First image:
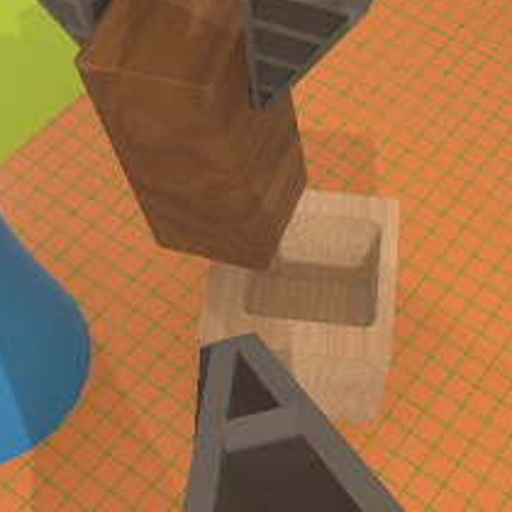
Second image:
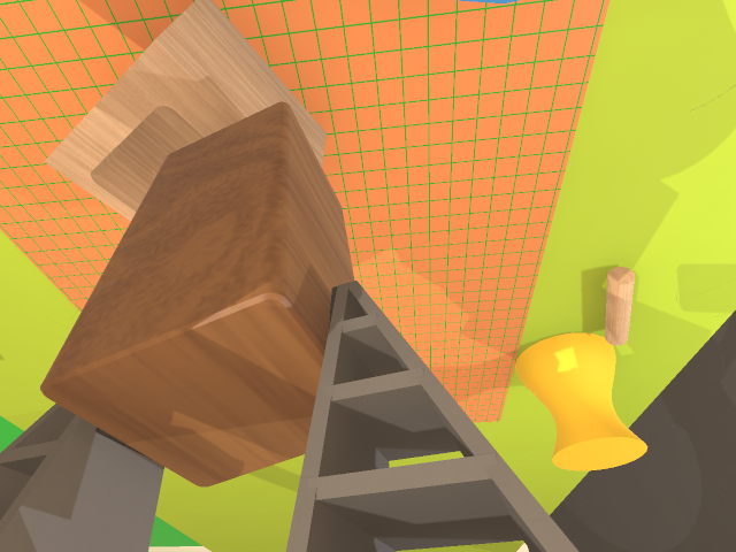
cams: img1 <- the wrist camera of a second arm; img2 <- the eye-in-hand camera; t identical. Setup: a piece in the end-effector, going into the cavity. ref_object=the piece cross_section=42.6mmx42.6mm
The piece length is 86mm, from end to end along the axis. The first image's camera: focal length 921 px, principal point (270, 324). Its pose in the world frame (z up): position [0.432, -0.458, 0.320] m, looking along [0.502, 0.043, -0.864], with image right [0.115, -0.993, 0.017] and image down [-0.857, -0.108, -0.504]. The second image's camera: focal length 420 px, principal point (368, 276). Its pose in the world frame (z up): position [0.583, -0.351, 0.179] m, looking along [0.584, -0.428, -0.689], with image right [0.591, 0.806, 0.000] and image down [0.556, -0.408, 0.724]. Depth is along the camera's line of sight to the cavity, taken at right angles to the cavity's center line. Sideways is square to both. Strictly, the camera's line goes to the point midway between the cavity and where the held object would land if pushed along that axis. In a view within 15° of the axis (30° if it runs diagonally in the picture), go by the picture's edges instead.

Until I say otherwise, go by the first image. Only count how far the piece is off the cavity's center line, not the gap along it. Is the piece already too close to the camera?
No
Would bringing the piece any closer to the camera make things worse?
No
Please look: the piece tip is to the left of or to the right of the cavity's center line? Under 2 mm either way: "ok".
left
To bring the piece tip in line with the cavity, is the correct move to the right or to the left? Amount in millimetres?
right, 29 mm
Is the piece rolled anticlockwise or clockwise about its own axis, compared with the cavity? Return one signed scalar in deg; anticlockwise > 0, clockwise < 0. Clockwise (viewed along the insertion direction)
-15
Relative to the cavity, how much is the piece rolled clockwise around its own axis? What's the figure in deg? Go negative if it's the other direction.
15
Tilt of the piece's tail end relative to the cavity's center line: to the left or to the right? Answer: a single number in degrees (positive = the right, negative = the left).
-10
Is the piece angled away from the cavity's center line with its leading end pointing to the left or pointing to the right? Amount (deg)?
right, 10°
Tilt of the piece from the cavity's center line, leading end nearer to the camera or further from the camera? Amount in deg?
0°
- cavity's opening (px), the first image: (313, 265)
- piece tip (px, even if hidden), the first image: (232, 211)
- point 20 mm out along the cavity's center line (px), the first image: (317, 231)
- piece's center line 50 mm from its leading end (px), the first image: (201, 111)
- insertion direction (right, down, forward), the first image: [-0.02, 0.50, 0.86]
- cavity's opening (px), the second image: (181, 188)
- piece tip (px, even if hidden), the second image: (260, 185)
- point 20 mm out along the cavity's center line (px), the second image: (162, 223)
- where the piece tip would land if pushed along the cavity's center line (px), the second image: (265, 169)
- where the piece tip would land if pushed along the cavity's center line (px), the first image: (233, 228)
